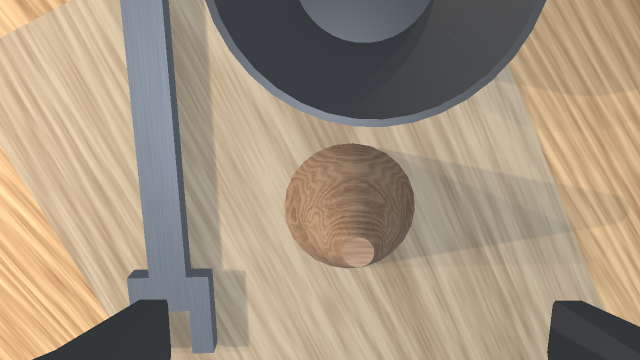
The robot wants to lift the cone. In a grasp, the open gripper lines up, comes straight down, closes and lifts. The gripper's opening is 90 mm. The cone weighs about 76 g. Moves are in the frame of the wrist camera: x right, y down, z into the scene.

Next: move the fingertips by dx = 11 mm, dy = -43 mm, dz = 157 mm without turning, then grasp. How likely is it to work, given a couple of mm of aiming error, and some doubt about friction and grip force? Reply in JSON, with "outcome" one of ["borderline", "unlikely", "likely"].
{"outcome": "unlikely"}

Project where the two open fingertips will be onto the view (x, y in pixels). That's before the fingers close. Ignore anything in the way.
[274, 164] and [443, 165]

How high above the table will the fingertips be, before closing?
17 mm

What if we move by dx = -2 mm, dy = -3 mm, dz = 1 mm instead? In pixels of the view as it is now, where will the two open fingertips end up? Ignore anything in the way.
[164, 312] and [540, 313]
